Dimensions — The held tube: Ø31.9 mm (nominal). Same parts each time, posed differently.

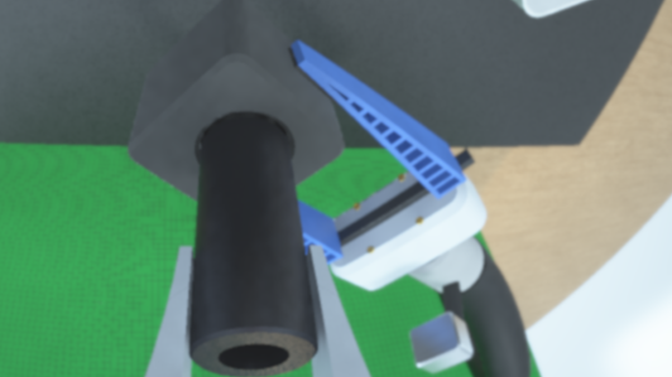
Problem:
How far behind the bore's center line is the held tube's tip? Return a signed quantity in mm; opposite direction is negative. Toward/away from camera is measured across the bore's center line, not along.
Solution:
0
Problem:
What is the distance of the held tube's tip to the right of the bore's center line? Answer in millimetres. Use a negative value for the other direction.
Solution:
0
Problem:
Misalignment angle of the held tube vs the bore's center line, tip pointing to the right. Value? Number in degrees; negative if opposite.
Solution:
0.0
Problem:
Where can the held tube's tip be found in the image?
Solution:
(245, 152)
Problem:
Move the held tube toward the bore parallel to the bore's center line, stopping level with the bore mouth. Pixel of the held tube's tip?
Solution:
(245, 150)
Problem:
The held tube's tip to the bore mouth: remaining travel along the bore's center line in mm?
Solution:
1 mm

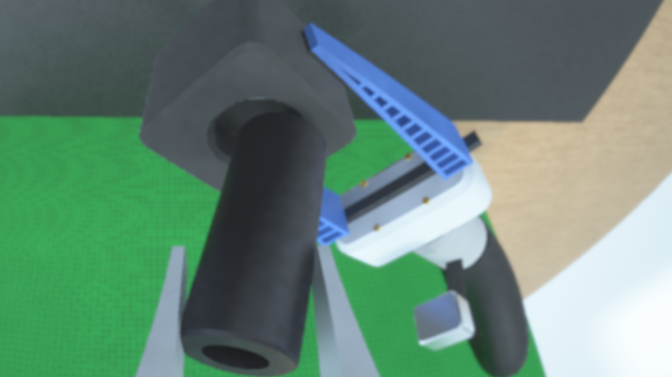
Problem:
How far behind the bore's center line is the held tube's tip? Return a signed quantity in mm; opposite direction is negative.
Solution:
1
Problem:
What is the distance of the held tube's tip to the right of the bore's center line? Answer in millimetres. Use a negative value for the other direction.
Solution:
8
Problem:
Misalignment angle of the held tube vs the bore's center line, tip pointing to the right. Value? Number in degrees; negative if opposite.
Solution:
12.7
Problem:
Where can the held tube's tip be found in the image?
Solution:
(281, 146)
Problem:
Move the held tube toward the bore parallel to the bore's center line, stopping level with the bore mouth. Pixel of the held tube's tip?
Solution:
(280, 137)
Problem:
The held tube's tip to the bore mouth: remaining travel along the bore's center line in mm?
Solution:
5 mm

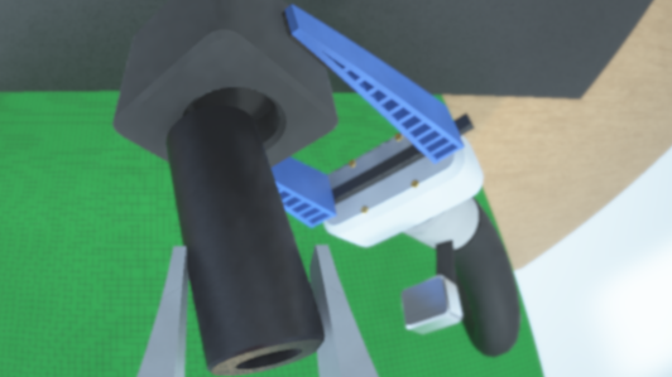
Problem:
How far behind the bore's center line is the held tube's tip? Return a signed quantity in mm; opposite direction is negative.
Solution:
3
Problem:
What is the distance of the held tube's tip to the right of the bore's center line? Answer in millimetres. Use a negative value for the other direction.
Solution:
-8
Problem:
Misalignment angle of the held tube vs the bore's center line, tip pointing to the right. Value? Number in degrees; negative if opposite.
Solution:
-11.9
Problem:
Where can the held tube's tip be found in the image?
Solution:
(211, 138)
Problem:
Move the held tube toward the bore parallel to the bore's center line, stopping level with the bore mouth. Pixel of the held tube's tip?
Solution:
(212, 131)
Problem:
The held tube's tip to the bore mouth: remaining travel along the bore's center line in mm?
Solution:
3 mm

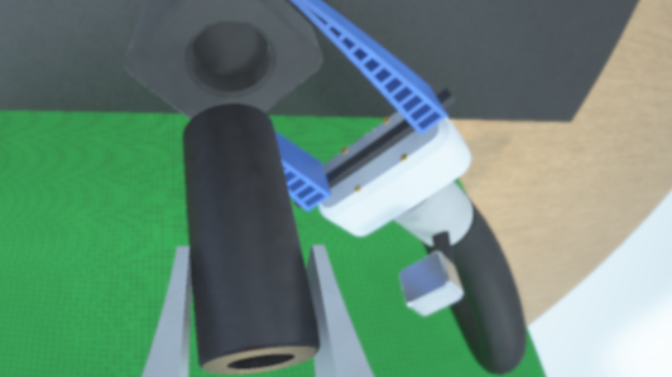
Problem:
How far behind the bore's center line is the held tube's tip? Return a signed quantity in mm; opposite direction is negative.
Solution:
10
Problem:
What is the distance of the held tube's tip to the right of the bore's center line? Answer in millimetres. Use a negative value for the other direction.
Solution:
-1
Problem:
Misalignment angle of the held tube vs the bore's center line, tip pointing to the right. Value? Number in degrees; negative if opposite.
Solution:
-5.9
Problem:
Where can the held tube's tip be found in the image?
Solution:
(228, 136)
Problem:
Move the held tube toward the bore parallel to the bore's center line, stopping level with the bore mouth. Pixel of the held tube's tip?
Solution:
(228, 82)
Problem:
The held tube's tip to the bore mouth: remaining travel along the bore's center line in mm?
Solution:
34 mm

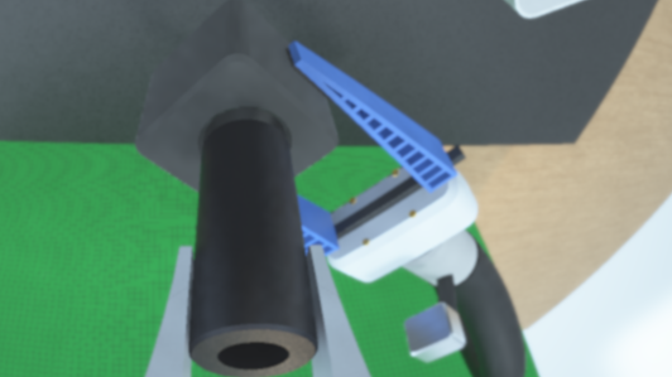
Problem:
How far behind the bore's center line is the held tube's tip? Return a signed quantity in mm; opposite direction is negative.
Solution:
-5
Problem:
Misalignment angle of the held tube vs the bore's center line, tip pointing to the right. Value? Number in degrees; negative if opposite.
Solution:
0.3
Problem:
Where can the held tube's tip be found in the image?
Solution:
(246, 155)
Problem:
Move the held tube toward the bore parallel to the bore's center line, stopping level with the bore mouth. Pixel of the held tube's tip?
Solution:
(245, 135)
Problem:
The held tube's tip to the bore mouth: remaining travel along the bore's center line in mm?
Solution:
11 mm

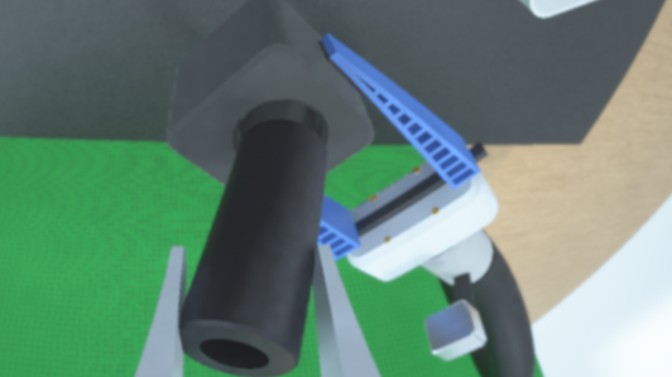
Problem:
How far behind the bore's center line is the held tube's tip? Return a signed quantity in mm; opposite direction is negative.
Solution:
0
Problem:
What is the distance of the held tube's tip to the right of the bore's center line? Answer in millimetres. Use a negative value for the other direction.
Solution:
0
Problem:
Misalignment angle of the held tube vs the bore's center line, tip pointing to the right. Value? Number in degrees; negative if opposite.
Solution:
13.6
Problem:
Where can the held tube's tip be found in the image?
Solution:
(283, 155)
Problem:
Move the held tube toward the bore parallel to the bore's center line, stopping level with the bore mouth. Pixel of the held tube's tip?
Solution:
(280, 138)
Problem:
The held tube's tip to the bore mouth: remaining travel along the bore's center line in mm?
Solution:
9 mm

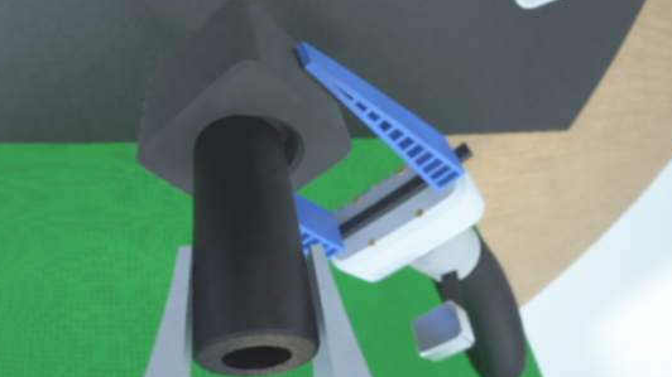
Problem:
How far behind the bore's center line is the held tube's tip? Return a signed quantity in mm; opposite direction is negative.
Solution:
-3
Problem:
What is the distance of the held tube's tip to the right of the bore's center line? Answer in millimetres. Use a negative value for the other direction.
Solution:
-6
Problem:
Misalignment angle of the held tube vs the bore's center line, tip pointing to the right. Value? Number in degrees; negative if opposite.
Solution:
0.0
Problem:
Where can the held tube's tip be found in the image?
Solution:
(238, 150)
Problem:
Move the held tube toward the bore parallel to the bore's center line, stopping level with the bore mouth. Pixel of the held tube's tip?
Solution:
(238, 149)
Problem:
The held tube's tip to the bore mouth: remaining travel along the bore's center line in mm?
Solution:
0 mm

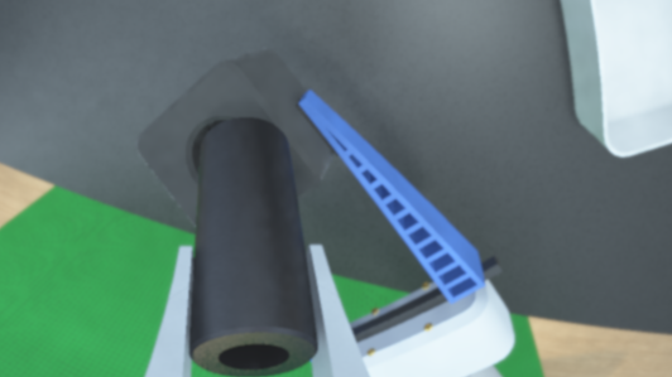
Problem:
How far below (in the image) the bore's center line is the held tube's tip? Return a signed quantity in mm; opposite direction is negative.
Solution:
-8
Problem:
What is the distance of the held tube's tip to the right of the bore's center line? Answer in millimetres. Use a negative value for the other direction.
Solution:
11
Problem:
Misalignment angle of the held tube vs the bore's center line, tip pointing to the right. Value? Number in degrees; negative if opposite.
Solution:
-20.6
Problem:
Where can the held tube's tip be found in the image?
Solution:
(245, 152)
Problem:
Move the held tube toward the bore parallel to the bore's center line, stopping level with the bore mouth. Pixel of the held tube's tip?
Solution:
(254, 144)
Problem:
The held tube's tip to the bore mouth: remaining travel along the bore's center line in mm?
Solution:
10 mm
